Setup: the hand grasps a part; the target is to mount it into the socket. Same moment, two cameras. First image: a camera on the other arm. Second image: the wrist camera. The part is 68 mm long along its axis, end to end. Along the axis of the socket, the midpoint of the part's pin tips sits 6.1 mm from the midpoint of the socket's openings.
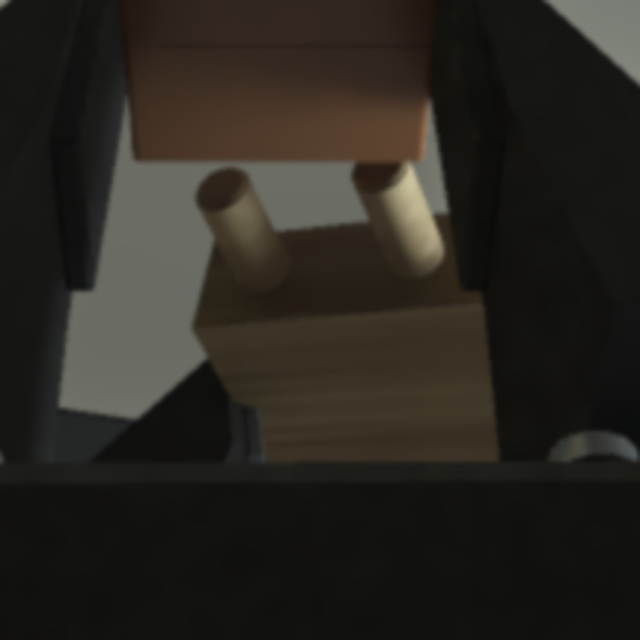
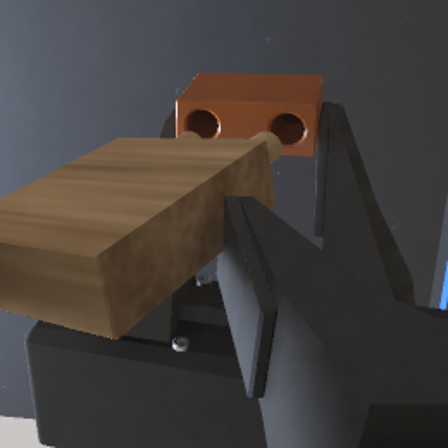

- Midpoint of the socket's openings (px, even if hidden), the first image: x=278, y=124
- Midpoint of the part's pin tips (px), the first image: x=297, y=176
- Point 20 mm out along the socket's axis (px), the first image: x=278, y=245
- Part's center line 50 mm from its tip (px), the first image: x=417, y=431
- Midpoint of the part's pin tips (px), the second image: x=229, y=144
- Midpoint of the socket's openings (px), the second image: x=243, y=127
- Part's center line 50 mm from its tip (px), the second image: x=89, y=235
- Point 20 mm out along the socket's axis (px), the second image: x=228, y=159
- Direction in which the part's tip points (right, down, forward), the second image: [0.64, -0.33, 0.69]
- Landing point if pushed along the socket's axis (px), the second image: x=233, y=135
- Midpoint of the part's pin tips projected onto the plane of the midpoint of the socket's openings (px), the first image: x=298, y=137
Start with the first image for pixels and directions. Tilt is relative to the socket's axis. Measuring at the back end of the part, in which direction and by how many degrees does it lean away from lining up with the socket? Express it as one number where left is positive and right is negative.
-19°
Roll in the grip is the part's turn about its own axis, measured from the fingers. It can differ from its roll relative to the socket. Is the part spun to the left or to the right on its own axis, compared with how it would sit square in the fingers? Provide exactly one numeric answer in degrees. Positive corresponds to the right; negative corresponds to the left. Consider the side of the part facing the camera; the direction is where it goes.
-14
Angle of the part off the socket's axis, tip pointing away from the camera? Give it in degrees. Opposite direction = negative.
1
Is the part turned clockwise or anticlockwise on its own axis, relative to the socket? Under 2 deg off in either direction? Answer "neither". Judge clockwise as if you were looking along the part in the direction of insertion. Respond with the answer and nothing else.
Anticlockwise
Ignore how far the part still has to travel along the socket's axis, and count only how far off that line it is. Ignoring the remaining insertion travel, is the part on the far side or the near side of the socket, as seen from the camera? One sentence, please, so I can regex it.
It is on the near side.
